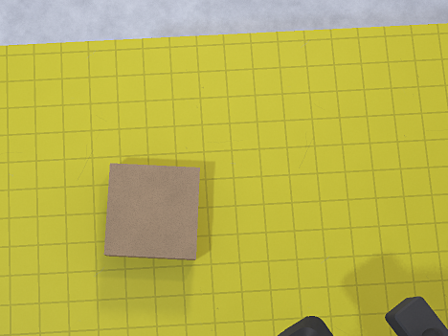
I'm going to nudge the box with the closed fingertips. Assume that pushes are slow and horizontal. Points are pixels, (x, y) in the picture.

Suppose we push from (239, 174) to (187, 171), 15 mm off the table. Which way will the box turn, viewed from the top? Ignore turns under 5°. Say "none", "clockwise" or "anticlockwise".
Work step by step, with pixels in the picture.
In the picture, it goes mostly left.
The center of mass is at (152, 212).
The push's line passes above the center of mass.
Pushing left, above the center of mass, turns it counterclockwise.
Answer: anticlockwise
